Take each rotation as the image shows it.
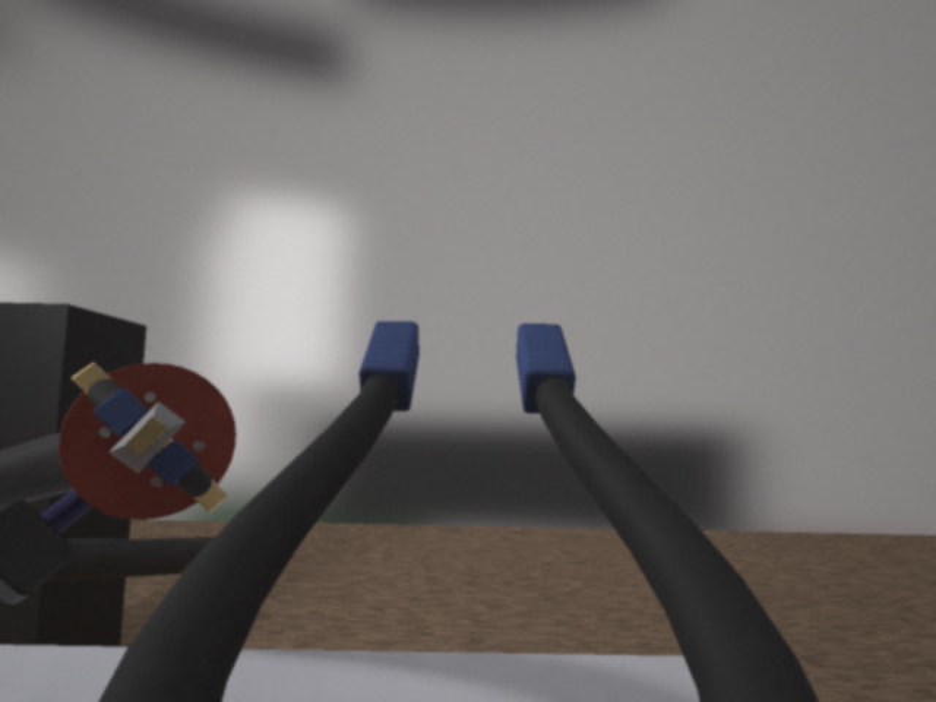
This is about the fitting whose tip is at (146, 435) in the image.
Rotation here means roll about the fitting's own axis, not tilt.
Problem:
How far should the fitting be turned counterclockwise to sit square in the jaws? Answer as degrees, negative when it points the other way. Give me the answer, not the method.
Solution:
-8
